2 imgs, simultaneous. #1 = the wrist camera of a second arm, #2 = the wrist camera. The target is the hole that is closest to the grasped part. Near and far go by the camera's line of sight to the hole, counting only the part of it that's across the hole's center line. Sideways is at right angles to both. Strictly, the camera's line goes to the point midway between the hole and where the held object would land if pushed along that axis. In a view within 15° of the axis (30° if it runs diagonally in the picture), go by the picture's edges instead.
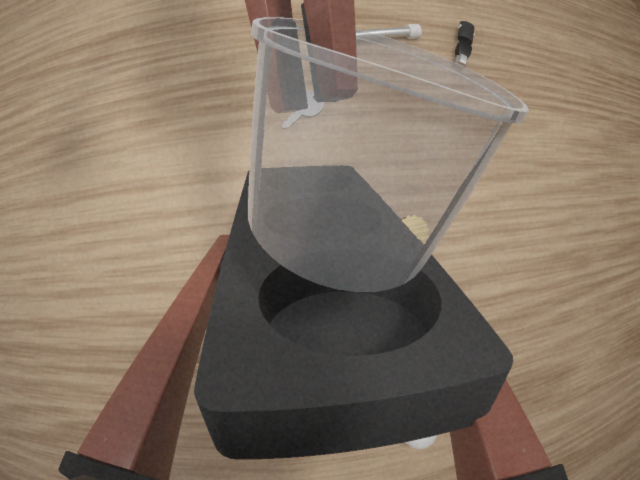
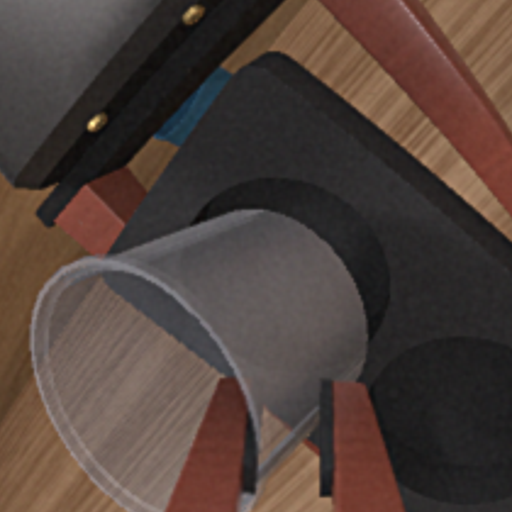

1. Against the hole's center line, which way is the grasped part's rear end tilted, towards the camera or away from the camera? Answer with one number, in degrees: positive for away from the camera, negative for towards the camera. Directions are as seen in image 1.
-14.2
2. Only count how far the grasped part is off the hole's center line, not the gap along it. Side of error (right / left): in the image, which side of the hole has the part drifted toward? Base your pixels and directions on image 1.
Left
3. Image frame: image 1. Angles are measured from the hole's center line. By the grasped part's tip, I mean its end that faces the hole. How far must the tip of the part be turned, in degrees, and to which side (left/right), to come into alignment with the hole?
14.1 degrees, right
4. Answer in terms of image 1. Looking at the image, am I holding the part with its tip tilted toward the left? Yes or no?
Yes
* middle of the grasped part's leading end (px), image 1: [341, 220]
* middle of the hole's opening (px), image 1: [350, 291]
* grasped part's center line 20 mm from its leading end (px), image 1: [366, 141]
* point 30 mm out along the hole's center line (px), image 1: [355, 174]
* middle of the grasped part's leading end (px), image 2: [271, 314]
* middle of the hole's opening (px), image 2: [282, 280]
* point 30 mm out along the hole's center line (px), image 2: [244, 348]
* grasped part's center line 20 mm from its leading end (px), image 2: [207, 356]
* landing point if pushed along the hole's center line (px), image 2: [293, 273]
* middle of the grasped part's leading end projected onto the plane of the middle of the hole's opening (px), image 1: [338, 290]
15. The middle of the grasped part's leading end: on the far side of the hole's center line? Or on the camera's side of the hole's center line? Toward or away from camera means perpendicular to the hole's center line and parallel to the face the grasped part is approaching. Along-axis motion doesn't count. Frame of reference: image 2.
camera's side
